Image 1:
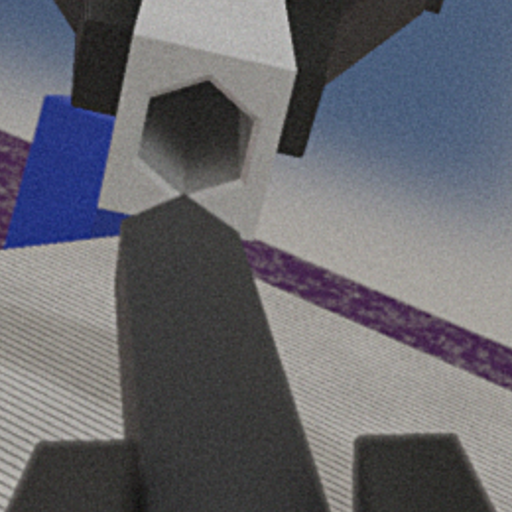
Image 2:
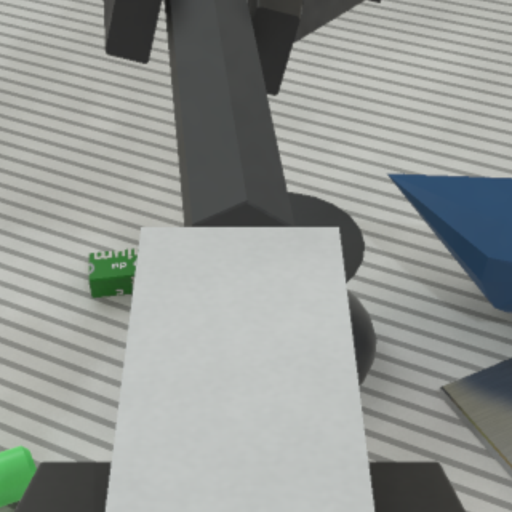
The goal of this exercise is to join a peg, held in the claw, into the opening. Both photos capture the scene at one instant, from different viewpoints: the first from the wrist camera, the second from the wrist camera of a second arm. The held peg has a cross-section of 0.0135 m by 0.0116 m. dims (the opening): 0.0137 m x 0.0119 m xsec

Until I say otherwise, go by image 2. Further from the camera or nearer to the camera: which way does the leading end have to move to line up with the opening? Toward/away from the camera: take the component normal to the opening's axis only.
nearer
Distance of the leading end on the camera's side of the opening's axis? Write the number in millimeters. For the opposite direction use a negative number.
-6
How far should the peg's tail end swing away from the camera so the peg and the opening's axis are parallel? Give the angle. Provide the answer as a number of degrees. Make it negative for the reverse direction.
+3
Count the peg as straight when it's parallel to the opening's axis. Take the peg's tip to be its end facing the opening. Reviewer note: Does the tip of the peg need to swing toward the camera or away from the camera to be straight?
The tip needs to swing 3° toward the camera.
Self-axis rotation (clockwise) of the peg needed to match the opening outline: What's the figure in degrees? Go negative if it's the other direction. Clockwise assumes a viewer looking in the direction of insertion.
+5
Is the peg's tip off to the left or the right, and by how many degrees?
The right, 5°
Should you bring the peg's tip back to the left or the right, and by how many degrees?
The left, 5°
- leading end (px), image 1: (175, 257)
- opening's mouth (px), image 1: (195, 140)
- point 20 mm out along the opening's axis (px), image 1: (190, 199)
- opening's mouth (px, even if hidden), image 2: (239, 317)
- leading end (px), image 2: (241, 251)
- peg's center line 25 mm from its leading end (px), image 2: (224, 140)
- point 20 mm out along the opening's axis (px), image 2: (239, 213)
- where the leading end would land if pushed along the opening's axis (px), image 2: (241, 365)
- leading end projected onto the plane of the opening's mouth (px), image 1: (182, 189)
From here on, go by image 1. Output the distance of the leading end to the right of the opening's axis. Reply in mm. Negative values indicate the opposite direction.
-1
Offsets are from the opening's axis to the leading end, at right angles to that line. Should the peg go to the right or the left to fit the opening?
It should go to the right.
